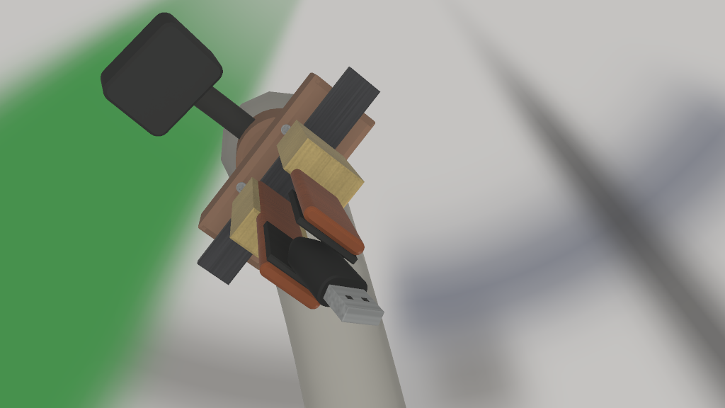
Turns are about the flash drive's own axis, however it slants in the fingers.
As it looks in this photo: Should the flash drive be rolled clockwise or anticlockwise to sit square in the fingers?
Clockwise
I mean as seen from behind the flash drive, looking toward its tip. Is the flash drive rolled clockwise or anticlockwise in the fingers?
Clockwise
